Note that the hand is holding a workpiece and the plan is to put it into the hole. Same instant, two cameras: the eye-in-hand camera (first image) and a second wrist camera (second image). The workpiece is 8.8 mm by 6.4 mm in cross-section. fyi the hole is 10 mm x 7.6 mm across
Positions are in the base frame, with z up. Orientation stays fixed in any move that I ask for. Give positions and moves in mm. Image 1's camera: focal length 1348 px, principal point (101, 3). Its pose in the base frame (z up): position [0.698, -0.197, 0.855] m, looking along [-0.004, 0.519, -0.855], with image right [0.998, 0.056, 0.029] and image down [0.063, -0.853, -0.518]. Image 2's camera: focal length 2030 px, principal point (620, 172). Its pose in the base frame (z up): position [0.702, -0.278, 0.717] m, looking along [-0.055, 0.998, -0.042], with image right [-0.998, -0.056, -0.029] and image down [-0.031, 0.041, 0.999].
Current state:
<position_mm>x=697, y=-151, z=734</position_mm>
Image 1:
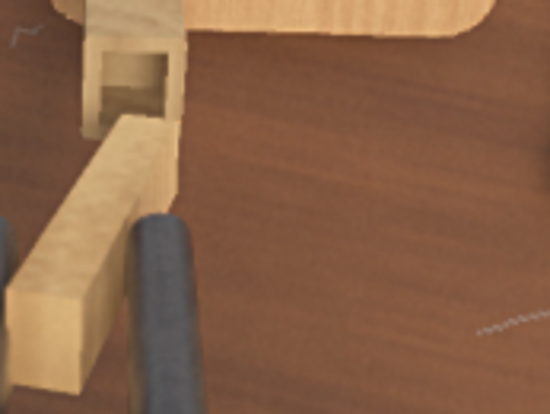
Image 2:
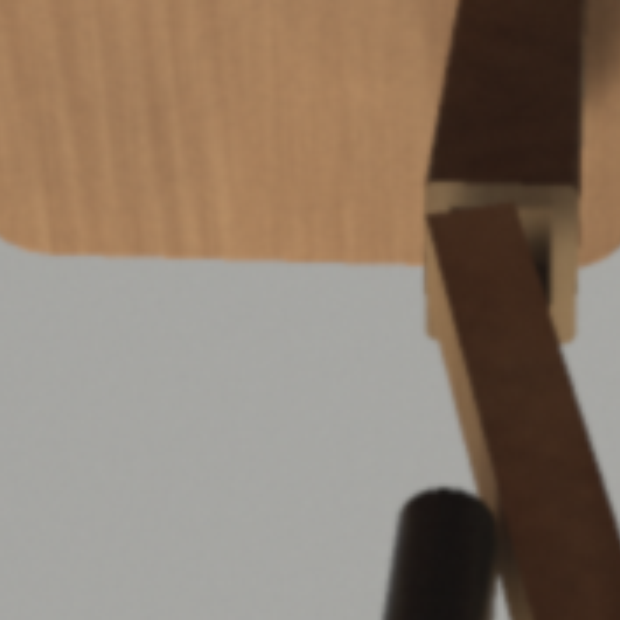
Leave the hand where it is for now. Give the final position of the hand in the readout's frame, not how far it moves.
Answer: x=697, y=-151, z=734

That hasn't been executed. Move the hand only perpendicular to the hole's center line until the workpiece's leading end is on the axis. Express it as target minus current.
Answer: x=-2, y=2, z=4
